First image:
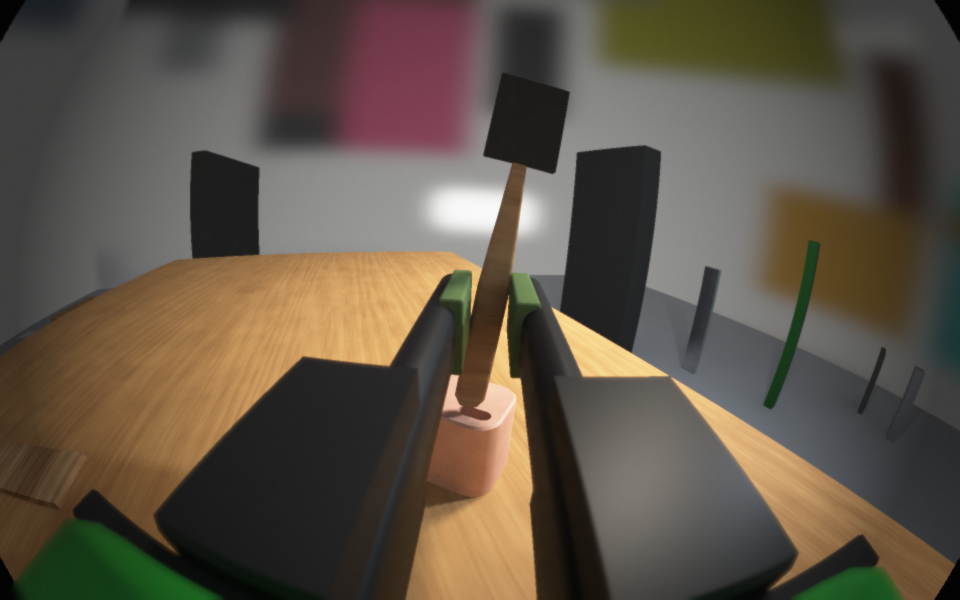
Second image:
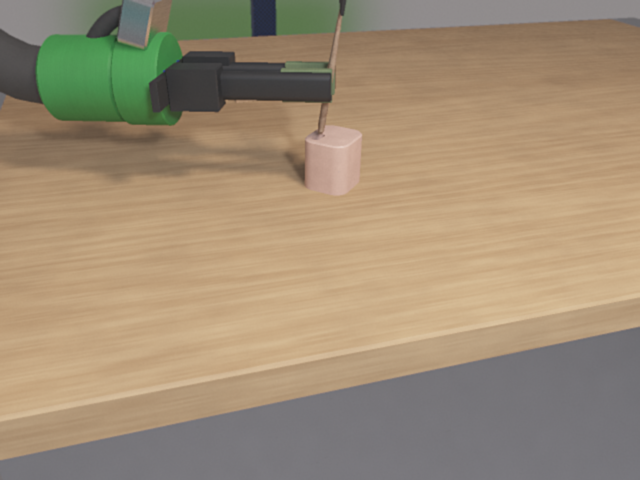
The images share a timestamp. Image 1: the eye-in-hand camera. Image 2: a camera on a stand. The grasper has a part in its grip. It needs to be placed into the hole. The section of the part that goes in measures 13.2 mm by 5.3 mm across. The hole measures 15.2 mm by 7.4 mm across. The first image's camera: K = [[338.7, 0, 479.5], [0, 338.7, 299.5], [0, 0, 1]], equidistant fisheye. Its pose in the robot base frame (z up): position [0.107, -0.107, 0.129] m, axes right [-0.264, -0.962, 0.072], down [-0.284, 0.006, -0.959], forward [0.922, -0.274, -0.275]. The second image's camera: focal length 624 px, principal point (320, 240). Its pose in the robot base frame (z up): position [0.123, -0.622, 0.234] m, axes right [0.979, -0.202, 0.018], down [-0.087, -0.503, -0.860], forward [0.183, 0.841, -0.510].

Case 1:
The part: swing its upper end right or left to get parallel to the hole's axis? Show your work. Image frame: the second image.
Bottom at (320, 132)
50 mm back along its center line: (329, 76)
If it were straight, that would be at (321, 72)
The difference has a component of 8.4 px right
At about 1.27 px/mm, that's 8.4 / 1.27 = 6.6 mm
Its upper end leans asin(6.6 / 50) = 8° that way, so its bottom points left
Final answer: left

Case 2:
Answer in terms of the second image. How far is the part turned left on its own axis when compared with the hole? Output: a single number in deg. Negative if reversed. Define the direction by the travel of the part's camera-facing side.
-28

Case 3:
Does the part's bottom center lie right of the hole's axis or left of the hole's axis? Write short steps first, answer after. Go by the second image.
Bottom at (320, 132), hole at (318, 136)
Gap along the axis ≈ 3.0 mm
Pushed straight in, it lands at (320, 135)
Its miss has a component of 1.9 px right
Scale that way ≈ 1.2 px/mm
Offset = 1.9 / 1.2 = 1.6 mm
Final answer: right

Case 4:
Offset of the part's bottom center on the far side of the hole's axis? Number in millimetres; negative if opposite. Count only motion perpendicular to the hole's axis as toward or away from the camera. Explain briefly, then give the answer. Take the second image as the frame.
The second image: bottom at (320, 132), hole at (318, 136)
The first image: bottom at (468, 405), hole at (474, 413)
Let g be the gap along the axis, d the offset away from the second image's camera, and s the offset to the right in the second image
s ≈ 1.5 mm
In the second image it looks 3.9 mm out along the axis: 0.93 g + 0.36 d = 3.9
In the first image it looks -3.0 mm across the axis (right is positive): -1.0 d - 0.09 s = -3.0
Solving: g = 3.1 mm, d = 2.9 mm
Final answer: 2.9

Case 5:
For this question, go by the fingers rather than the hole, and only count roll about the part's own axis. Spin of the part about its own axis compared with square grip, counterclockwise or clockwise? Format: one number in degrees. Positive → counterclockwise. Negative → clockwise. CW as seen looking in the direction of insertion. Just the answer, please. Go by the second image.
8

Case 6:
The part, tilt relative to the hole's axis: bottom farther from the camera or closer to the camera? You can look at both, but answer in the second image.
farther
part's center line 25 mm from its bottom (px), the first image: (479, 351)
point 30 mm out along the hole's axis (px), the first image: (479, 350)
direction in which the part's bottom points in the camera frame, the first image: [-0.20, 0.97, 0.13]
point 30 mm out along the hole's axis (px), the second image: (318, 101)
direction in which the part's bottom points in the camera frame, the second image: [-0.15, 0.77, 0.62]
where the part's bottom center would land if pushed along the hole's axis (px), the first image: (467, 410)

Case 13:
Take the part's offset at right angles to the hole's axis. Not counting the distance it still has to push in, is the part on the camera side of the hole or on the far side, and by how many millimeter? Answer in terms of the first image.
On the far side, 1.3 mm.
